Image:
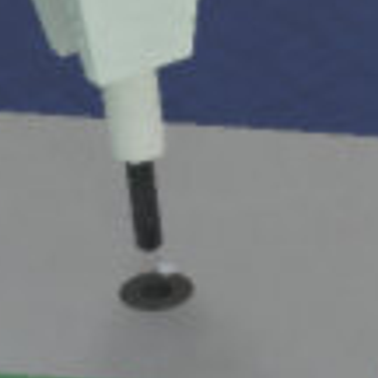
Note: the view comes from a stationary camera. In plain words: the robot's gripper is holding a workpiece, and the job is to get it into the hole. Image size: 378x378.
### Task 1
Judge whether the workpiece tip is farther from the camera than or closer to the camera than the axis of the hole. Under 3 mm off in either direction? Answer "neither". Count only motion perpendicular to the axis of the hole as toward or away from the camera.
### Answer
Farther
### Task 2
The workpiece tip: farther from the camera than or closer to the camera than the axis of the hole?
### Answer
Farther
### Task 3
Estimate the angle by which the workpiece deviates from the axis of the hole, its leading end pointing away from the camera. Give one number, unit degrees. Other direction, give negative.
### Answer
-0.7
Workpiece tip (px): (149, 246)
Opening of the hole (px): (156, 291)
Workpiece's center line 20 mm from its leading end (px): (132, 105)
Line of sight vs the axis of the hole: 58.4°
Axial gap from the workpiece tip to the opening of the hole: 1.7 mm
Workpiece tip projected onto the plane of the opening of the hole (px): (151, 258)
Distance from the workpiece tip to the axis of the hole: 8.0 mm
